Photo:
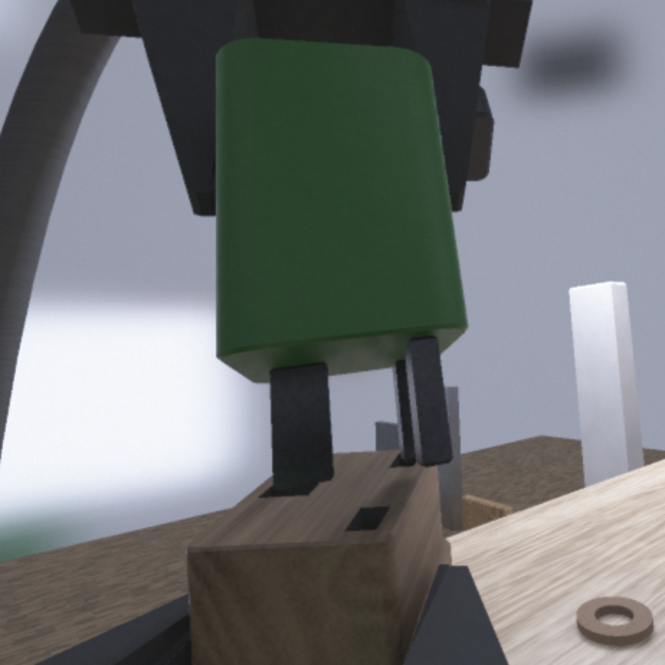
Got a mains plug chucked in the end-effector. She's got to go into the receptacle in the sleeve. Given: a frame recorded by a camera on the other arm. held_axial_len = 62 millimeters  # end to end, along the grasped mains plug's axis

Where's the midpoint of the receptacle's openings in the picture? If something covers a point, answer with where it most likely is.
[333, 488]
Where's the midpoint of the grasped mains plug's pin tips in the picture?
[359, 474]
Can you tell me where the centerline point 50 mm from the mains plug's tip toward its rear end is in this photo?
[336, 171]
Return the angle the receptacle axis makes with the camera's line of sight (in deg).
69°
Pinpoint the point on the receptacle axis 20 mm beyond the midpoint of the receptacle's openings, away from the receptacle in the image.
[325, 367]
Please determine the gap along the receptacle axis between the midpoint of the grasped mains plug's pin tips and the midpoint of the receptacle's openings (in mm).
5.6 mm
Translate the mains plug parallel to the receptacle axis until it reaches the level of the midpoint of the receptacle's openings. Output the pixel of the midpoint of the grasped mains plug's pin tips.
[362, 512]
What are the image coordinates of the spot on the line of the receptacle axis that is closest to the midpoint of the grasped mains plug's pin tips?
[331, 454]
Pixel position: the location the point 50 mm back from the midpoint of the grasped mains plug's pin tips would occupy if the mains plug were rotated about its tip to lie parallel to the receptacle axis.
[337, 139]
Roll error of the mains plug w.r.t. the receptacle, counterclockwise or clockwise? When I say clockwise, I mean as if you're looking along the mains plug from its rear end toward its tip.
Counterclockwise
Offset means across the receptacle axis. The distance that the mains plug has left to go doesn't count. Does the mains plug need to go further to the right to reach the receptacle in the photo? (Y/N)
N
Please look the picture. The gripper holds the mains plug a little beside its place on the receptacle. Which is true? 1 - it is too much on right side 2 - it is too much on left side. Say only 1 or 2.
1
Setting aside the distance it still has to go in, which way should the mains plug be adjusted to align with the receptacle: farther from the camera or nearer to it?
Farther
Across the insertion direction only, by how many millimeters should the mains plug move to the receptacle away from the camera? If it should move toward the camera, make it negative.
+11.5 mm
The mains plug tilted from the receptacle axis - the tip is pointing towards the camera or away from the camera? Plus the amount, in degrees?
Towards, 17°
